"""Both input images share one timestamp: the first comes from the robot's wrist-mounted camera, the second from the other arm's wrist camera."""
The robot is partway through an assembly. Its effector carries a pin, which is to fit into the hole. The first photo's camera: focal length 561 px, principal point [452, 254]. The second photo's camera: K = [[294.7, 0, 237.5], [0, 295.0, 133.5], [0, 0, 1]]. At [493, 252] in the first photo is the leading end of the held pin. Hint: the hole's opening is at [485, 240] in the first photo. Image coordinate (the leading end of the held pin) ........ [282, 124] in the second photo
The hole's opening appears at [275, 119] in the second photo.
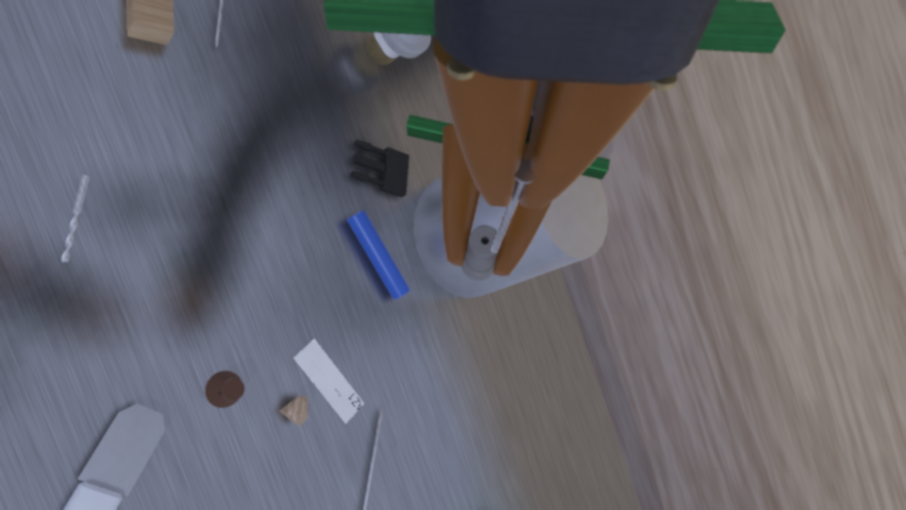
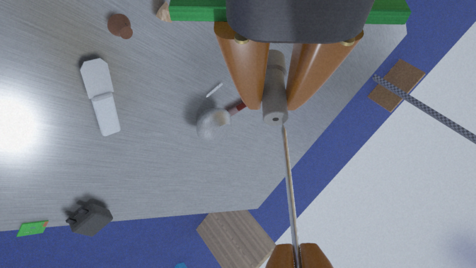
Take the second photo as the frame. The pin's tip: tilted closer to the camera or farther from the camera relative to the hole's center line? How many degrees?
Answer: 1 deg farther

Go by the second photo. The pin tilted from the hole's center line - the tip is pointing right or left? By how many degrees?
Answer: 1 deg left

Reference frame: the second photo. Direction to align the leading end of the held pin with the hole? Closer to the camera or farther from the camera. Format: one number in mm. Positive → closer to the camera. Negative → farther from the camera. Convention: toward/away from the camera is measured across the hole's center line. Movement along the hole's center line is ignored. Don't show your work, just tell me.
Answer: 4.5

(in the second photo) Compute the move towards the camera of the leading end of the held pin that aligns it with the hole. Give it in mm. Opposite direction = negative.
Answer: 4.5
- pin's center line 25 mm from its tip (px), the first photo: [501, 232]
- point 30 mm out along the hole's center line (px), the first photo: [492, 215]
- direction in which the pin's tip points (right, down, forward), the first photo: [-0.04, 0.26, 0.96]
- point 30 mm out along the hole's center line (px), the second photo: [280, 178]
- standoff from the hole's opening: 0.2 mm
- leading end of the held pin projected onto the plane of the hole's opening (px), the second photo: [282, 123]
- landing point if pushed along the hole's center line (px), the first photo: [493, 252]

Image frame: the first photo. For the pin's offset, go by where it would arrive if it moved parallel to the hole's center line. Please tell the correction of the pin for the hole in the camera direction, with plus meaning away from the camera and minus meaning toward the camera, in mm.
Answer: +3.5 mm

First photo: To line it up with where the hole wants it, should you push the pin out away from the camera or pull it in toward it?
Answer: Push out
